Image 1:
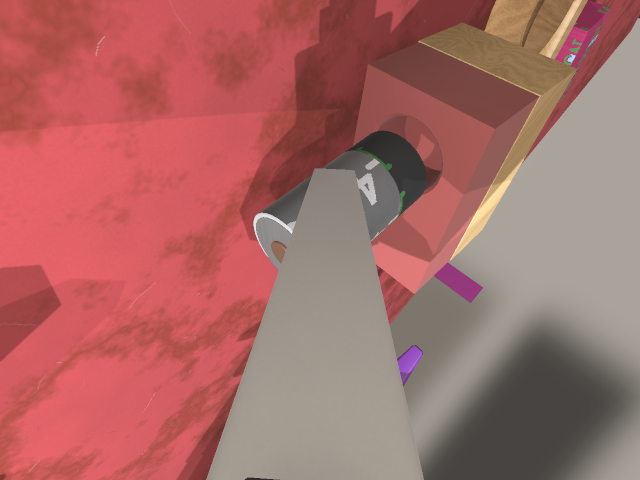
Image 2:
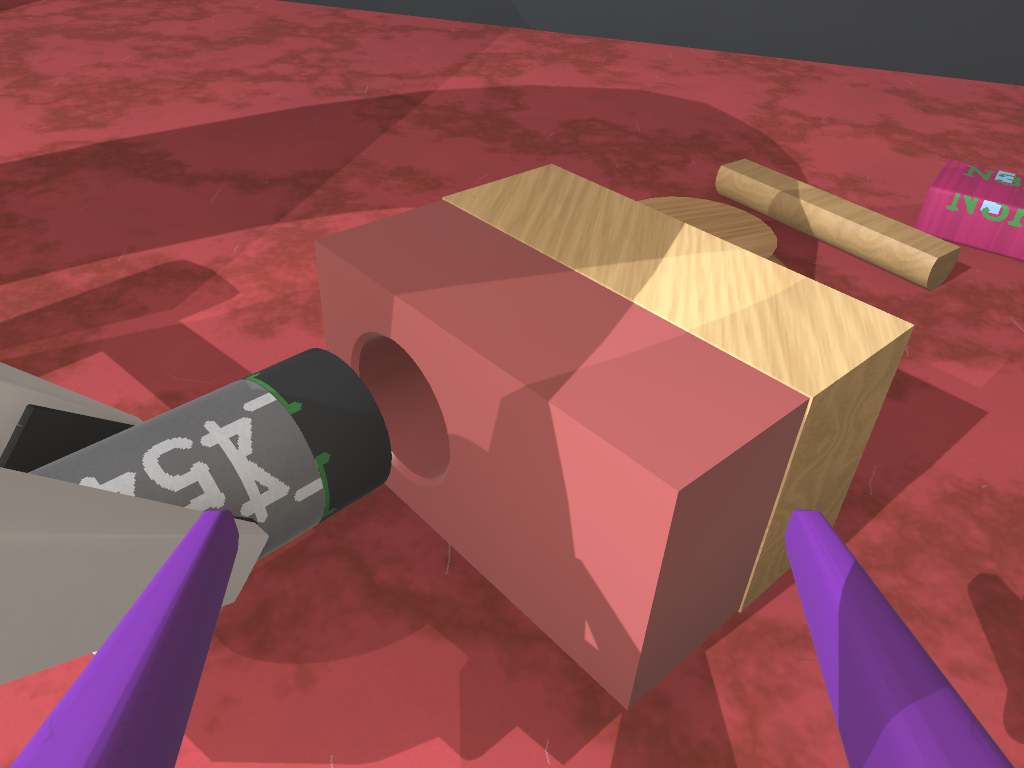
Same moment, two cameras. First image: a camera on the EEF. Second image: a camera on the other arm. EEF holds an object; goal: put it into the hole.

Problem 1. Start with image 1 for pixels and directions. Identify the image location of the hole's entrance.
(404, 156)
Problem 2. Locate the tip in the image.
(392, 167)
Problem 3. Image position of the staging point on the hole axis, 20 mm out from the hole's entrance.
(375, 175)
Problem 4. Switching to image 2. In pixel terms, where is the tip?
(342, 418)
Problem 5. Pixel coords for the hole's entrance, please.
(397, 410)
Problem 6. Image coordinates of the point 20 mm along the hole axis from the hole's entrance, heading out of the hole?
(319, 448)
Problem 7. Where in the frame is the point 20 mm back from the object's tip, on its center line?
(261, 461)
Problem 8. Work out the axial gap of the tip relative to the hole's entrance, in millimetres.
12.7
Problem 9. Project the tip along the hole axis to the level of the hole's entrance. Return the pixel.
(391, 396)
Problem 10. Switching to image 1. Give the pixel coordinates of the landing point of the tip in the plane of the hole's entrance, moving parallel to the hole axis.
(410, 156)
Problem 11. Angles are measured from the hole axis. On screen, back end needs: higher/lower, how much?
Higher, 4.0°
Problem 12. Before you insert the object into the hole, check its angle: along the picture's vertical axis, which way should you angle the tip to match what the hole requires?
Down
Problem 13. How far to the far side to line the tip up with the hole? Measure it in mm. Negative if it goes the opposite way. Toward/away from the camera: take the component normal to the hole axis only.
3.3
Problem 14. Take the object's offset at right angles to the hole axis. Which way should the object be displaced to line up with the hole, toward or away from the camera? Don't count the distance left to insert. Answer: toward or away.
away
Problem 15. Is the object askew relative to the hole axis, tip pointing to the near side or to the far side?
near side
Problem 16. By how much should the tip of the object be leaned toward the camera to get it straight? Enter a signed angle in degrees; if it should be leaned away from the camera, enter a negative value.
-3.7°
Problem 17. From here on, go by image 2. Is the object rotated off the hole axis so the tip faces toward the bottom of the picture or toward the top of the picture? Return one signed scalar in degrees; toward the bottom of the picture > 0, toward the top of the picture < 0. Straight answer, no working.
-2.6
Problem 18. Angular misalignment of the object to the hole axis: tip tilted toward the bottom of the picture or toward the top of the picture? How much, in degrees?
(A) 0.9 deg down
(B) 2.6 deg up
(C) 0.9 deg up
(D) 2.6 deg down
B
